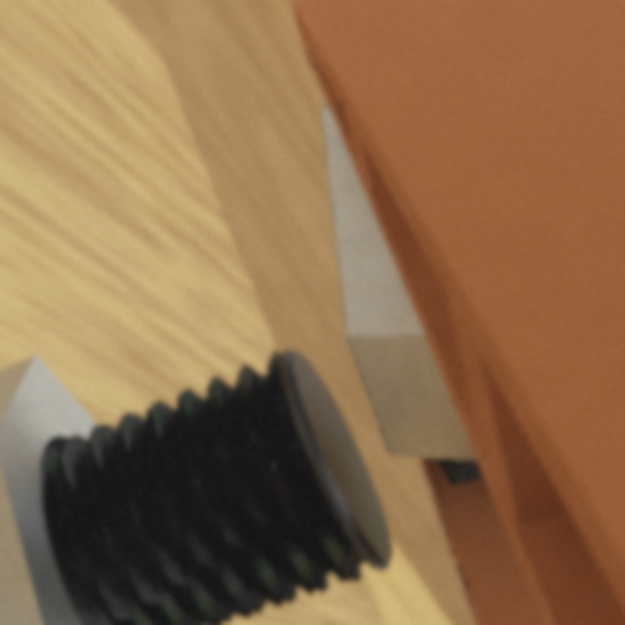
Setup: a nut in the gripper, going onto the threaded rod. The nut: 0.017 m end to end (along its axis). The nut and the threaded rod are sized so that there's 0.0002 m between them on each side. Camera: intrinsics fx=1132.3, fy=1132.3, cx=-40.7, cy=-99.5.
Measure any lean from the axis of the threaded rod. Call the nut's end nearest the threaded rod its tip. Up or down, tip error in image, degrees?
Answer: Up 20°
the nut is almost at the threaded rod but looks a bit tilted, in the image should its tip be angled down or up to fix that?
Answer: its tip should be angled down.
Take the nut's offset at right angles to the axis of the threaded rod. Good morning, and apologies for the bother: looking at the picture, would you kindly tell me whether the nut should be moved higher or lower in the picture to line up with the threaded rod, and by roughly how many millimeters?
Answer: Lower, by 15.7 mm
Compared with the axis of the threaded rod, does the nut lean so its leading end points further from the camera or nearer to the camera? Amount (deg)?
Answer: 2° further
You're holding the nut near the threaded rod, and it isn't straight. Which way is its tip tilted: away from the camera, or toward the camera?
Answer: away
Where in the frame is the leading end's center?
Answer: (362, 241)
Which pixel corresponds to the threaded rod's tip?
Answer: (342, 451)
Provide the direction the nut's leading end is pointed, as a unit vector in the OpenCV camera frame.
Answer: [-0.89, 0.17, 0.42]
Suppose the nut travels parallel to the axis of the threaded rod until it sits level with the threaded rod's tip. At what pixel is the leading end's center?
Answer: (265, 282)
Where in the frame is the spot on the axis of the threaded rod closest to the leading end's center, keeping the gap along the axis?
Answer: (448, 411)
